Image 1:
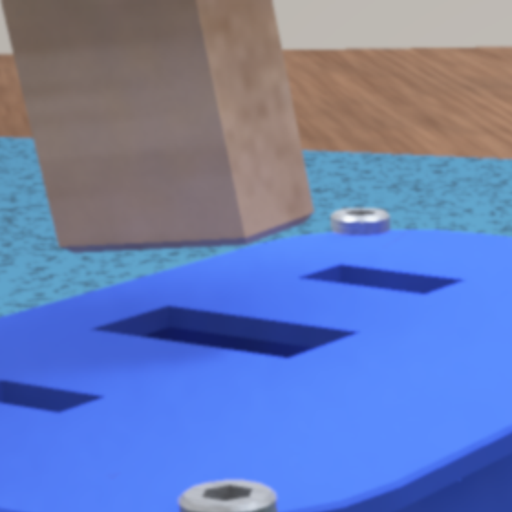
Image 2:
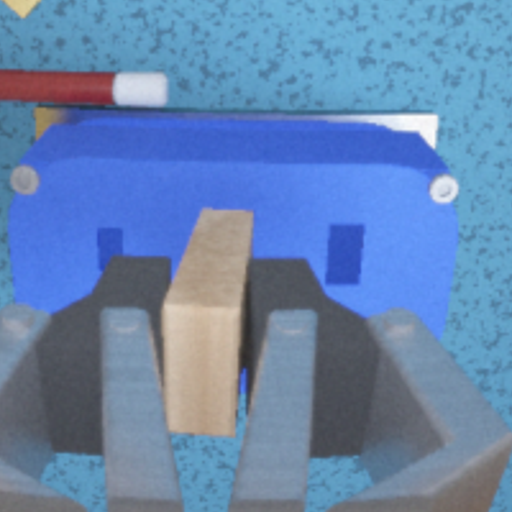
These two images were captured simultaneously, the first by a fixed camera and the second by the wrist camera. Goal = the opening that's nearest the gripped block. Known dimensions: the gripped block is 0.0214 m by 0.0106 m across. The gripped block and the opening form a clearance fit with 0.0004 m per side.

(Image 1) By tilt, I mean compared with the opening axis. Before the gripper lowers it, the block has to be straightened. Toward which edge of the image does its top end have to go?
Right
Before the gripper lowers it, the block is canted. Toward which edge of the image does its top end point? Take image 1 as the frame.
Left
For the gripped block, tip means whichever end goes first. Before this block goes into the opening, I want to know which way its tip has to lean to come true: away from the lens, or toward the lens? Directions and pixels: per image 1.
Away from the lens
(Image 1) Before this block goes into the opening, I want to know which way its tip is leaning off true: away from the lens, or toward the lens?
Toward the lens
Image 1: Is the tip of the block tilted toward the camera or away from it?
toward
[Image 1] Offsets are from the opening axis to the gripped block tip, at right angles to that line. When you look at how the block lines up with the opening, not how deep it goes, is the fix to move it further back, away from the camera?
No
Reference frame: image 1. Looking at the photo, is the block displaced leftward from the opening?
Yes
